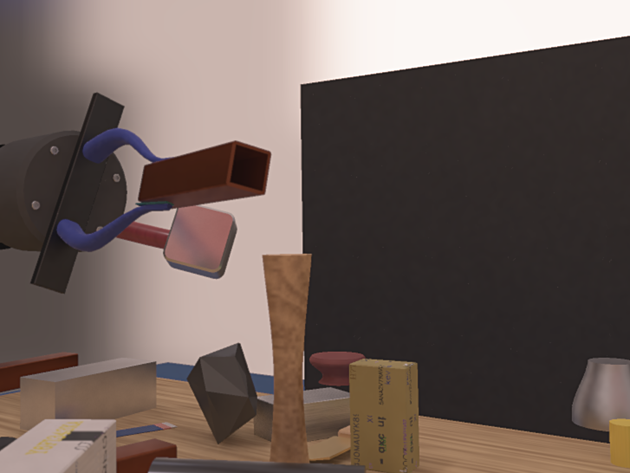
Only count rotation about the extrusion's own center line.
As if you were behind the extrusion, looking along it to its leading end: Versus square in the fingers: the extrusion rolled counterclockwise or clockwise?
Clockwise
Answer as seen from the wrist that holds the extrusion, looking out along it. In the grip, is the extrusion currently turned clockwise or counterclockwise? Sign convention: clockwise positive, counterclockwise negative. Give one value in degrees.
7
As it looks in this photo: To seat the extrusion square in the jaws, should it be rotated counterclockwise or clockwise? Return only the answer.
Clockwise
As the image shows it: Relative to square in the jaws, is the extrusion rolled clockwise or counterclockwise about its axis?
Counterclockwise
